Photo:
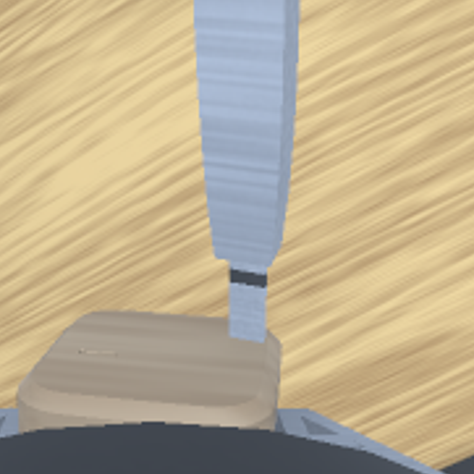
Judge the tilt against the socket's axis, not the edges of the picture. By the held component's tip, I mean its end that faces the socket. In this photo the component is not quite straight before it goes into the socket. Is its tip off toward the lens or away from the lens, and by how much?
Away from the lens, 16°

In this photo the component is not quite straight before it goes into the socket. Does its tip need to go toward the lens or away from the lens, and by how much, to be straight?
Toward the lens, 16°

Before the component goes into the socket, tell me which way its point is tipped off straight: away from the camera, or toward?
Away

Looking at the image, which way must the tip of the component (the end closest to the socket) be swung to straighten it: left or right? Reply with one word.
left

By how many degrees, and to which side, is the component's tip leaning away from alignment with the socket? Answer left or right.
3 degrees, right

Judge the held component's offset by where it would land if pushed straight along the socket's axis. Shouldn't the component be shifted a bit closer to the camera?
Yes

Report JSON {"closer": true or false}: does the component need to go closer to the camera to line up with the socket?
{"closer": true}

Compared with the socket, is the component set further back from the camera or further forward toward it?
Further back

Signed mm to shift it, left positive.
18.2 mm
